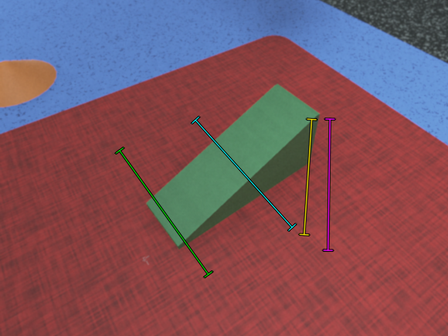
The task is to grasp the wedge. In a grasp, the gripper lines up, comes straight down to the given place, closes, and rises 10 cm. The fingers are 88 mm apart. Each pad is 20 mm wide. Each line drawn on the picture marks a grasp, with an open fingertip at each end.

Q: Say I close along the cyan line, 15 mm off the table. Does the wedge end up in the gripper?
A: Yes.
